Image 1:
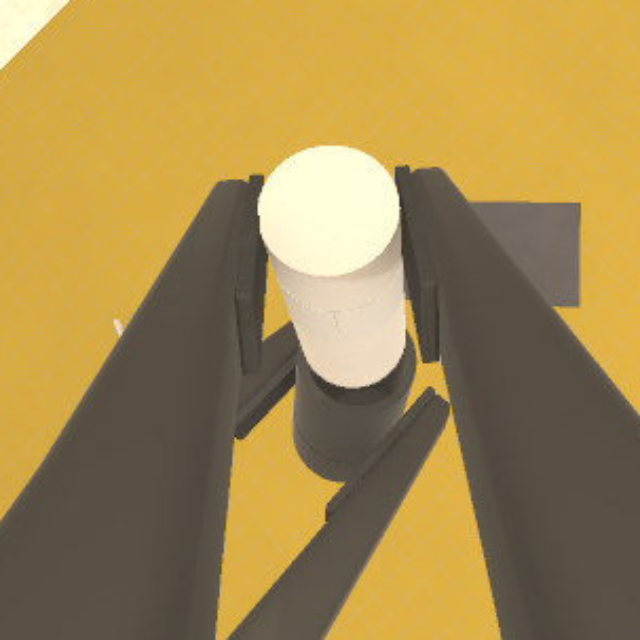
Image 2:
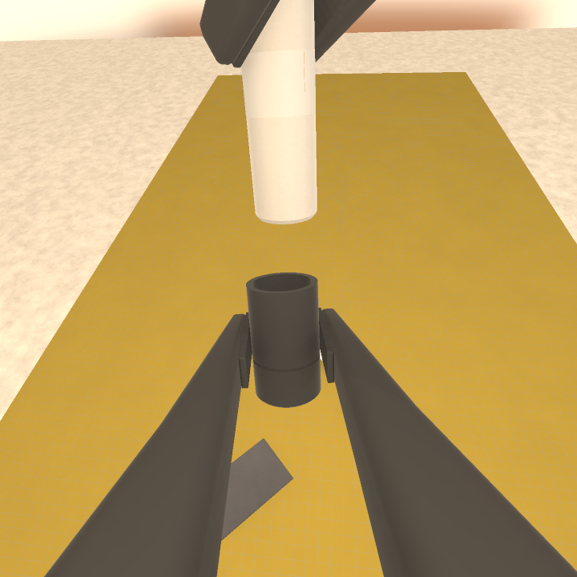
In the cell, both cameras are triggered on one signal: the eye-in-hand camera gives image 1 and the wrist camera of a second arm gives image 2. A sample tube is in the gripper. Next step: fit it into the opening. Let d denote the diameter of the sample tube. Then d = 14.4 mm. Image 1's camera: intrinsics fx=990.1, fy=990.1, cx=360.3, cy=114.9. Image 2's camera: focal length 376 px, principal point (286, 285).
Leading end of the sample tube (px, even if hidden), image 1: (354, 337)
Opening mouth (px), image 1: (357, 357)
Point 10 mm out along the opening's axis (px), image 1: (362, 328)
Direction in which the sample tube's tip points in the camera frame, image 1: [0.05, 0.50, 0.87]
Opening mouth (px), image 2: (281, 281)
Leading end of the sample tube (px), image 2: (286, 215)
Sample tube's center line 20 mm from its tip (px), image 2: (281, 122)
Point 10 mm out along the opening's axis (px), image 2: (279, 244)
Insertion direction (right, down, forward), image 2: [0.05, 0.95, 0.30]
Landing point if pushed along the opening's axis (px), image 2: (290, 287)
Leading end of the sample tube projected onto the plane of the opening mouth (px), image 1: (345, 388)
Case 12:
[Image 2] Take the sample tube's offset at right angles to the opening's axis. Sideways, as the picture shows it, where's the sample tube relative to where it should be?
Too far right
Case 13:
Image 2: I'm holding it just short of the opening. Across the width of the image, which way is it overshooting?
To the right.
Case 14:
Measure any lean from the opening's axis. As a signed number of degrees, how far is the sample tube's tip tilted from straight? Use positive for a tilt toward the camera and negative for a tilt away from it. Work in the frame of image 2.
-11°
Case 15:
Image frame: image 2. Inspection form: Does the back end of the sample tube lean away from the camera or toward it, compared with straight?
The back end leans 11° toward the camera.
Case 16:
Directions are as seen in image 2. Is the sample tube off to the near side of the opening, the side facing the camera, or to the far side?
near
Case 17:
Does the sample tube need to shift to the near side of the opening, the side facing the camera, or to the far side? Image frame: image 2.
far
